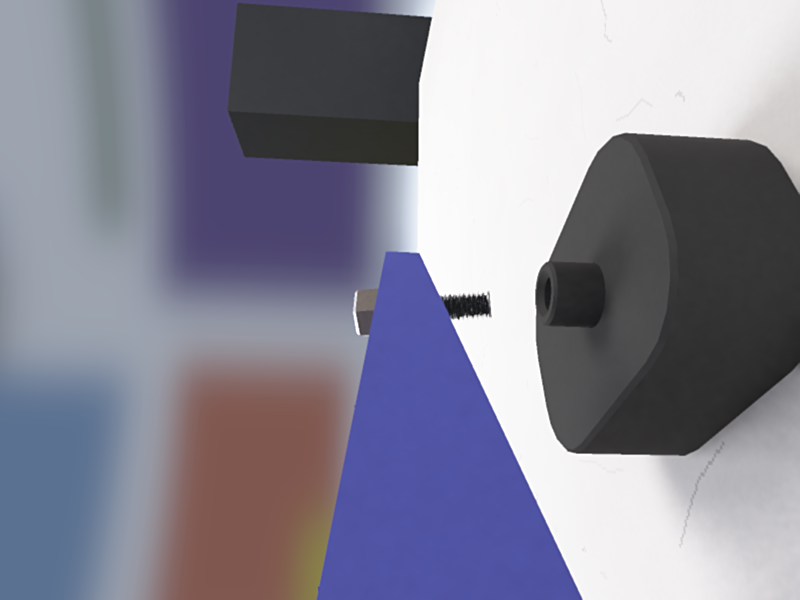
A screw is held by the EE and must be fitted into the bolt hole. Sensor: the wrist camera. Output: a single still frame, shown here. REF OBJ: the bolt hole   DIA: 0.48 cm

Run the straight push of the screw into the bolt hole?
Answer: No. Tilt the screw's back end 6° toward the top of the picture and 14° toward the viewer, pivoting on its tip. Move the screw 1.7 mm toward the top of the picture and 1.8 mm away from the viewer. Then push it straight in.

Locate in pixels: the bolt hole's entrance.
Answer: (543, 293)

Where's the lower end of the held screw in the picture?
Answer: (490, 304)

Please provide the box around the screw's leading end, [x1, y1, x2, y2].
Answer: [489, 289, 491, 319]

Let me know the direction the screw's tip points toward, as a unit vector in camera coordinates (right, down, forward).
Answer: [0.98, -0.07, -0.16]

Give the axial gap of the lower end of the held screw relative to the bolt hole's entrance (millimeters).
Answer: 7.8 mm

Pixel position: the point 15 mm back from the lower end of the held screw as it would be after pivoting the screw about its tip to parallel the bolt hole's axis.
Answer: (379, 300)

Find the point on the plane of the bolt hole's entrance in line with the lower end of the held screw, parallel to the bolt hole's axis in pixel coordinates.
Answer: (547, 306)
